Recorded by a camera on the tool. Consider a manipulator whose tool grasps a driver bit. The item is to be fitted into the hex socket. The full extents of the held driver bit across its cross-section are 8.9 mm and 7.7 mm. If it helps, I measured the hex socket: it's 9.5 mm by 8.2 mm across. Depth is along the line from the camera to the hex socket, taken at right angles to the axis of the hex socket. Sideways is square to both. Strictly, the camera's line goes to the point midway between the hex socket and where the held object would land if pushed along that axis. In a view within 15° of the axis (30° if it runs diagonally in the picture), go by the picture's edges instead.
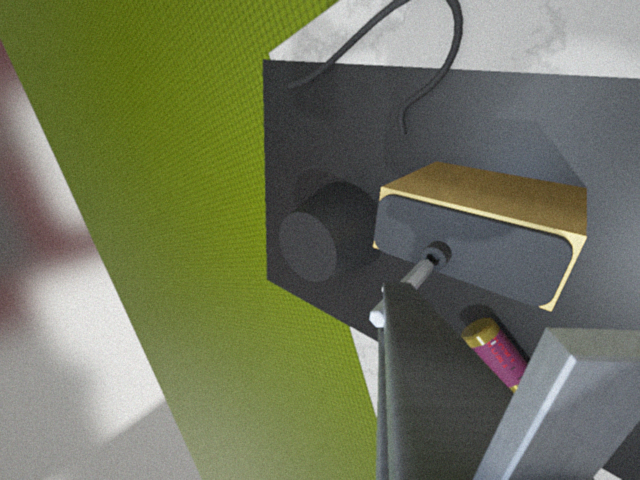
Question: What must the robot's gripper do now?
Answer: It's lined up and straight, so guide it straight in.
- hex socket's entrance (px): (432, 259)
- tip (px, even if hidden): (426, 265)
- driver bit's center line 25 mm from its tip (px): (409, 284)
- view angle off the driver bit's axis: 32 deg
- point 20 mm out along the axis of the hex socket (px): (420, 272)
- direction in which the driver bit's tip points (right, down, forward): [0.61, -0.34, 0.72]
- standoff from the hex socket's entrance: 9.2 mm
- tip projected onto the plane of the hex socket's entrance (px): (432, 259)
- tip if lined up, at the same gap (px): (427, 265)
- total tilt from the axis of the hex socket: 0 deg
